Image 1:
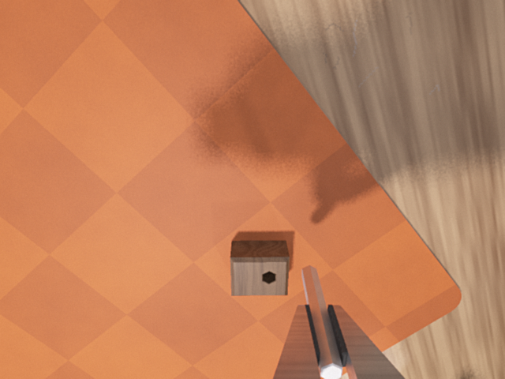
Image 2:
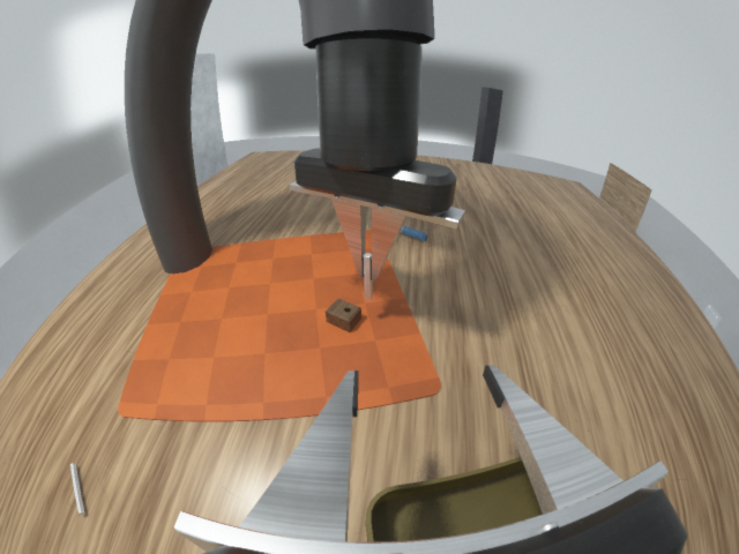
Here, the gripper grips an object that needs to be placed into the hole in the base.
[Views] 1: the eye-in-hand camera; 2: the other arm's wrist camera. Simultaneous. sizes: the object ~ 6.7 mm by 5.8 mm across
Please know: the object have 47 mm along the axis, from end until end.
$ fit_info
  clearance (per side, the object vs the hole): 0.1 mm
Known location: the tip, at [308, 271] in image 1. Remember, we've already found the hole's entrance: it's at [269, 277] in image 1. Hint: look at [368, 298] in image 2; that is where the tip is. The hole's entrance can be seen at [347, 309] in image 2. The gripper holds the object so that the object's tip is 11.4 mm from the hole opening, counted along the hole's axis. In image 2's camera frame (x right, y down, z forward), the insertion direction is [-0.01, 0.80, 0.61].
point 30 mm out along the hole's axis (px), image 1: [274, 328]
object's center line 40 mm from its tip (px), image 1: [327, 353]
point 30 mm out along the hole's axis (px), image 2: [346, 284]
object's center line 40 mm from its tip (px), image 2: [367, 261]
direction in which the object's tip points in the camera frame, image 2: [0.02, 0.81, 0.59]
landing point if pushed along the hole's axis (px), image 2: [368, 307]
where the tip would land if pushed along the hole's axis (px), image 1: [304, 255]
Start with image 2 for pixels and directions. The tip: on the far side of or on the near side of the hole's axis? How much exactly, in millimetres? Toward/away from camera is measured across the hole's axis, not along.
far side, 1.8 mm
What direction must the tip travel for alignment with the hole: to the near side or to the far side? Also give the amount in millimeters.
near side, 1.8 mm
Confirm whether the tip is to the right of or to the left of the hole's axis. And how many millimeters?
right, 18.9 mm
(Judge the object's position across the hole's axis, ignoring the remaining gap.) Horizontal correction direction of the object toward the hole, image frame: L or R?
L
